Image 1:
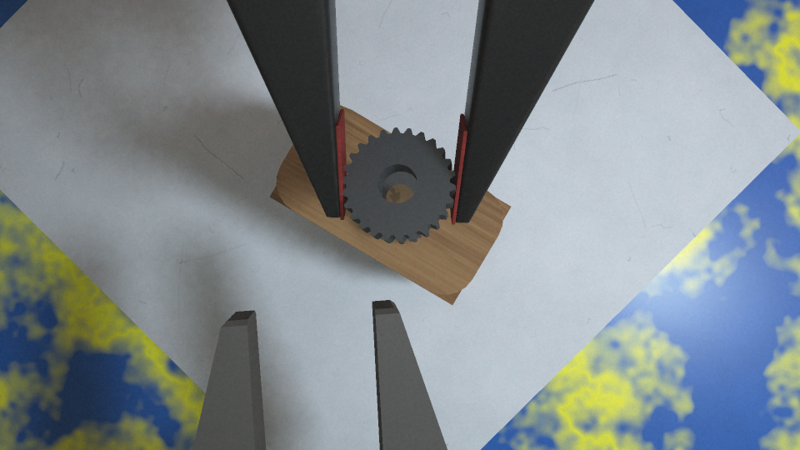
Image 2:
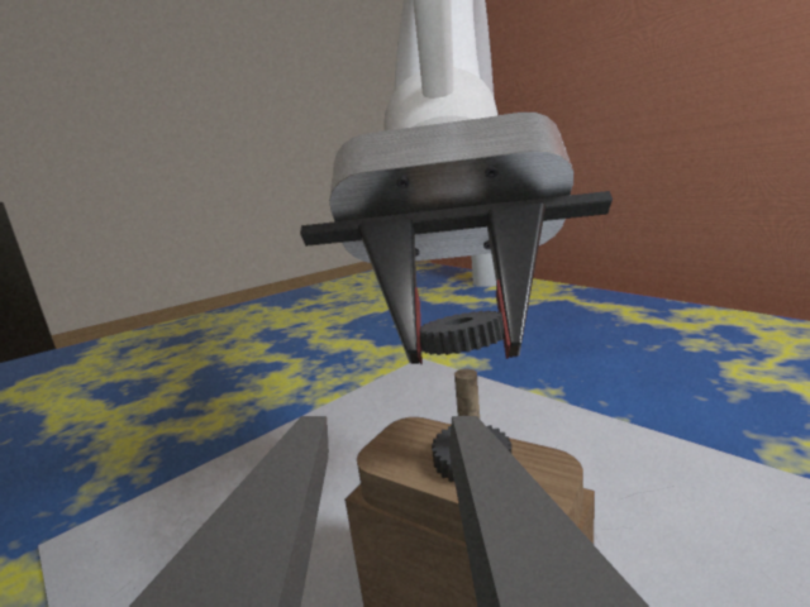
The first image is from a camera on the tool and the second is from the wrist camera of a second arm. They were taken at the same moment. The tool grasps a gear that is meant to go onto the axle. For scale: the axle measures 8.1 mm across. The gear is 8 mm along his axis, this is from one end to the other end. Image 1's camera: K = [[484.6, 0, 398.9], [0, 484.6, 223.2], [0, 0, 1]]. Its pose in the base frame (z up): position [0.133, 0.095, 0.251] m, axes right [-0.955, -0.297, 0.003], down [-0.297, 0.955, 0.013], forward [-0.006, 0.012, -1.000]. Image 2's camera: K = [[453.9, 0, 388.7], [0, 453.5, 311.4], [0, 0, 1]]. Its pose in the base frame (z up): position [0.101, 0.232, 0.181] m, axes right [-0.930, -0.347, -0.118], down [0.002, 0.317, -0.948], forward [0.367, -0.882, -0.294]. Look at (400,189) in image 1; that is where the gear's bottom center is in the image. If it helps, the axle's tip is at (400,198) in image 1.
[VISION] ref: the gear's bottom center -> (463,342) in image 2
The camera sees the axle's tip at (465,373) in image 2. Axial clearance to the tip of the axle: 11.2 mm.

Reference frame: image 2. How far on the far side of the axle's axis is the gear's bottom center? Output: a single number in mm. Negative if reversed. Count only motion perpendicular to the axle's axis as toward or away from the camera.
1.8

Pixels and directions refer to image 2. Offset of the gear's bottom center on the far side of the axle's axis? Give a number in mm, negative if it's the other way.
1.8

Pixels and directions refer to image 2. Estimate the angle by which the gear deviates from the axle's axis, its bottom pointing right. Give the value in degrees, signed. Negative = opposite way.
7

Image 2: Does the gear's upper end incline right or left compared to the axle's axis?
Left

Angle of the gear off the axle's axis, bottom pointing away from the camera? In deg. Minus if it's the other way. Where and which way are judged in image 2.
-8

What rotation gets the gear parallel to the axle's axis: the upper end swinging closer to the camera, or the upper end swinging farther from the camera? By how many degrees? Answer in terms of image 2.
Closer, 8°
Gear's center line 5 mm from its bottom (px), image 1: (398,185)
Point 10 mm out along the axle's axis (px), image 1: (400,196)
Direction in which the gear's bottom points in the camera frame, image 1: [0.11, 0.14, 0.98]
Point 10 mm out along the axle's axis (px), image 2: (463,347)
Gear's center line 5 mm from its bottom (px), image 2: (460,328)
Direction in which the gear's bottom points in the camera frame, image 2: [0.22, 0.97, 0.14]
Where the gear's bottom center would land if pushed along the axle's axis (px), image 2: (465,371)
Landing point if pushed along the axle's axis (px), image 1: (400,191)
